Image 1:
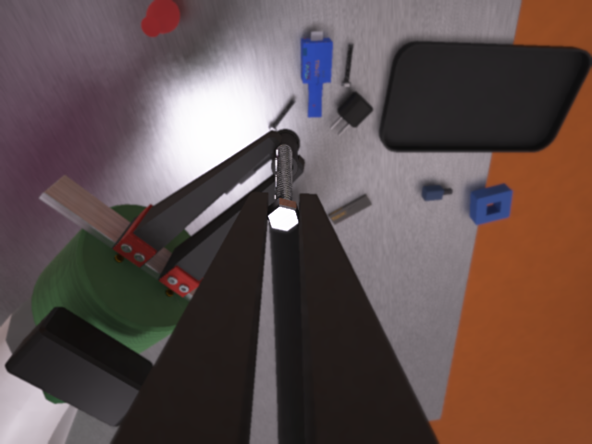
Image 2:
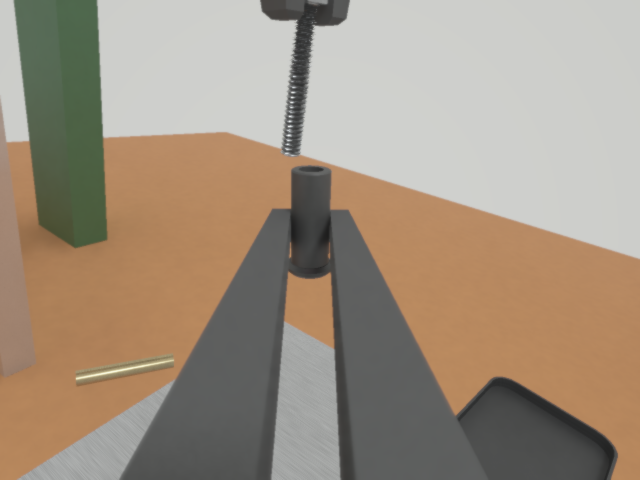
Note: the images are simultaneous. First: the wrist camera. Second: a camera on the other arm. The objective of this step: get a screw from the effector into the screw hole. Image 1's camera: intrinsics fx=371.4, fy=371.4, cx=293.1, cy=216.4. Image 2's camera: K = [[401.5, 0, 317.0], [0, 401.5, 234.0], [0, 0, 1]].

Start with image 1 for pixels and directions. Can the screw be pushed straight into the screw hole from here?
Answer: No. Swing the screw's rear end 9° toward the camera, pivoting on its tip. Shift the screw 8.3 mm away from the camera. Then slide it straight in.

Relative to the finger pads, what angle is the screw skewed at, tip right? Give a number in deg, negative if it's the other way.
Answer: -1
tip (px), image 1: (284, 150)
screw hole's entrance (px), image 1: (284, 167)
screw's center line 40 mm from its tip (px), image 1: (283, 214)
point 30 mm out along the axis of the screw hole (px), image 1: (283, 201)
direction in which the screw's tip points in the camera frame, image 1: [-0.01, -0.63, 0.77]
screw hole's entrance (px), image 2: (311, 169)
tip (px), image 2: (290, 154)
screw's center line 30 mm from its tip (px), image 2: (303, 39)
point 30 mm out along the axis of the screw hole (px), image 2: (313, 50)
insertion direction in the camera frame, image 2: [-0.02, 0.93, 0.37]
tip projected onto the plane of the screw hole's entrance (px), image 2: (290, 164)
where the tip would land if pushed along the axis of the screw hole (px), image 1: (284, 148)

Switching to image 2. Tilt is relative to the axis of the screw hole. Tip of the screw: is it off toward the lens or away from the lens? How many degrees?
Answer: Away from the lens, 6°

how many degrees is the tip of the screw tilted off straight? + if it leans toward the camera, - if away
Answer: -6°
